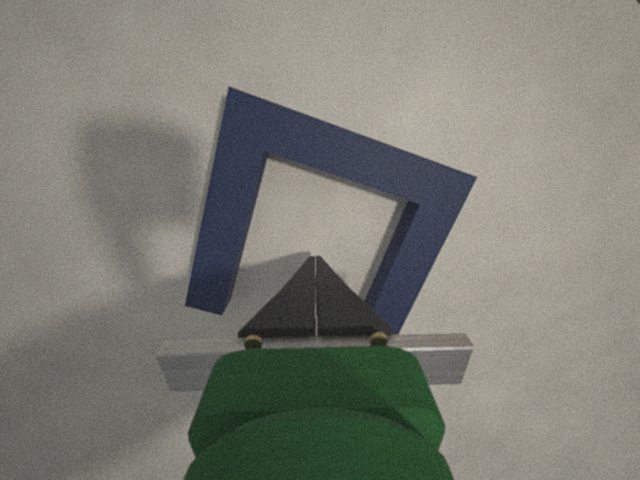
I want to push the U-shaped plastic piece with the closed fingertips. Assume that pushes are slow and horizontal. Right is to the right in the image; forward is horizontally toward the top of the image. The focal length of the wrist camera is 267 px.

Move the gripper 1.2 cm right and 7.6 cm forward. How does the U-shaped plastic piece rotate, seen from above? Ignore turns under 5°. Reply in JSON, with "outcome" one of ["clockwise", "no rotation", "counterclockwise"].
{"outcome": "no rotation"}

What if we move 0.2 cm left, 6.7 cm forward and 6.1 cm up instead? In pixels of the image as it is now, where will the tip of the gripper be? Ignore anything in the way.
(305, 70)

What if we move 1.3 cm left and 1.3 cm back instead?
(290, 283)
